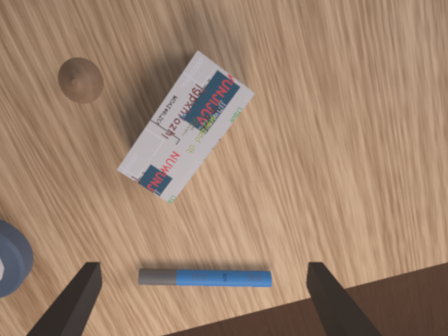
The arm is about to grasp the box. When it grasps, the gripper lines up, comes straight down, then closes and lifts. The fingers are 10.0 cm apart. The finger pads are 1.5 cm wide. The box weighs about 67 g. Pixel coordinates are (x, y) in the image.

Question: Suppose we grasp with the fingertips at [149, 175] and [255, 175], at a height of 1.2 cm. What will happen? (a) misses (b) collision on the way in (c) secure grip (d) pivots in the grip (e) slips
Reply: b
